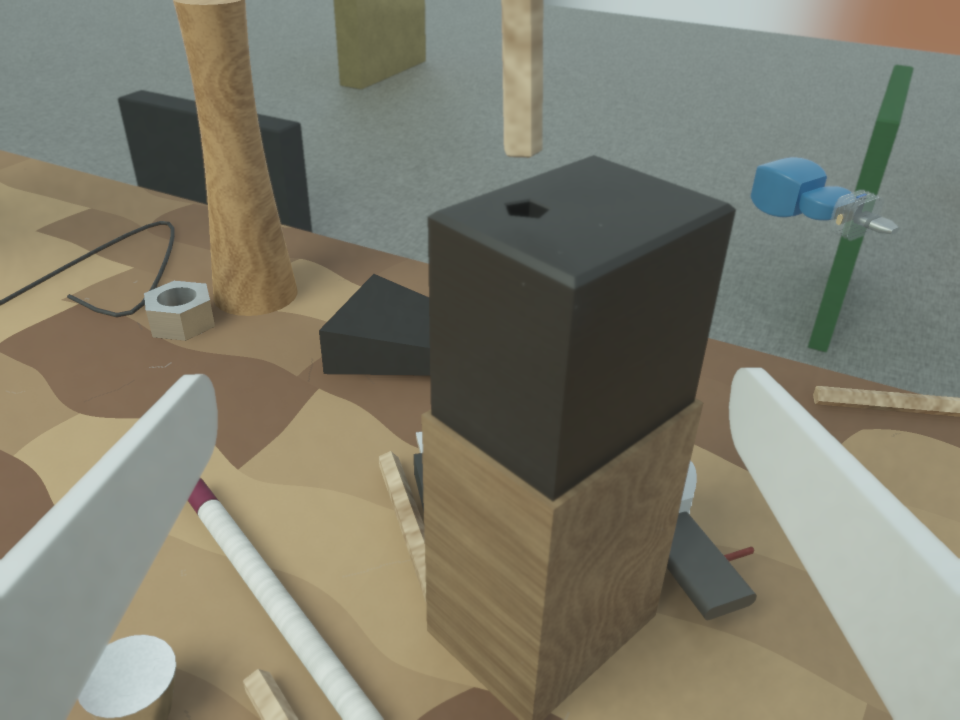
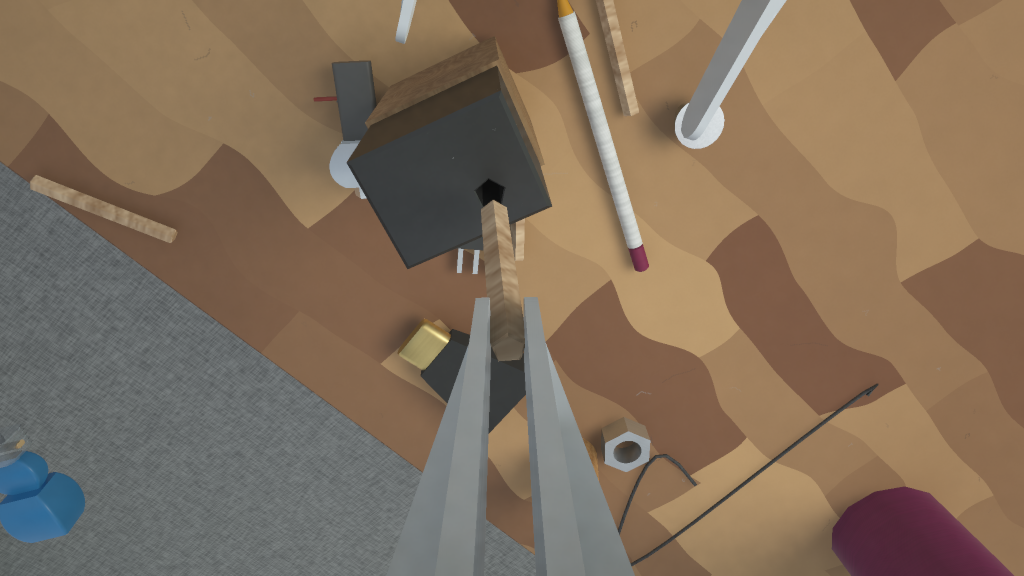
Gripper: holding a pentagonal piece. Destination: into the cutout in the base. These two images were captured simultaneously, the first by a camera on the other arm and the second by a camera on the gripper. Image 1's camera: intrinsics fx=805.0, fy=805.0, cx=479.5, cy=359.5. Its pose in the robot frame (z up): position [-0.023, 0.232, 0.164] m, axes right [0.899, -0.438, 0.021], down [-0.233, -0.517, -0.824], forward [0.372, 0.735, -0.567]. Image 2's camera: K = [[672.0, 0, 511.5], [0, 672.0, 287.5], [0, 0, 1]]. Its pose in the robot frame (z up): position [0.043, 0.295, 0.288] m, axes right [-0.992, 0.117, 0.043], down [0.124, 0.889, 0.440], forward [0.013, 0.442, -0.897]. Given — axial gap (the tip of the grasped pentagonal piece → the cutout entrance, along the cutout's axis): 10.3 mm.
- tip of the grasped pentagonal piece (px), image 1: x=522, y=153
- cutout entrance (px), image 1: x=526, y=208
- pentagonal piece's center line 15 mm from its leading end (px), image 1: x=521, y=68
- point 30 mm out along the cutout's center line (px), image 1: x=536, y=44
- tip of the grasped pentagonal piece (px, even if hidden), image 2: x=493, y=211
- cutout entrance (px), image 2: x=490, y=194
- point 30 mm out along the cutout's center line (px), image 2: x=491, y=231
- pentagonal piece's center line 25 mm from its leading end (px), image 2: x=498, y=254
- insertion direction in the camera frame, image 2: [-0.04, -0.44, 0.90]
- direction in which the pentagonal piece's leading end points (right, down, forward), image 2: [-0.07, -0.52, 0.85]
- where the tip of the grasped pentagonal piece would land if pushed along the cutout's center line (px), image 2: x=493, y=199
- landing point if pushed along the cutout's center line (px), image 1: x=519, y=205
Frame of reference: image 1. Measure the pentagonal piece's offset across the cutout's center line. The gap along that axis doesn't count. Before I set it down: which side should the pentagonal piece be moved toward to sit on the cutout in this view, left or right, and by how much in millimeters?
Right, 1 millimeter
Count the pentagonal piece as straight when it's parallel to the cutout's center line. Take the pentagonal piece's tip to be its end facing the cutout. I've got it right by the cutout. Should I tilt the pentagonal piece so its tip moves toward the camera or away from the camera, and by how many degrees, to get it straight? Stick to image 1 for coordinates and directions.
Tip away from the camera, 4.2°
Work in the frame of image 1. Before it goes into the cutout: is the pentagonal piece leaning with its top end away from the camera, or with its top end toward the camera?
away
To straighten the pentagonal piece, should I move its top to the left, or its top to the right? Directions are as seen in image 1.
Top to the right
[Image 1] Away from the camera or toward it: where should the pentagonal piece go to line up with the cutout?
Toward it
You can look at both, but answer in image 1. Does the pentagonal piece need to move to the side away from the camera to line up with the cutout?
No
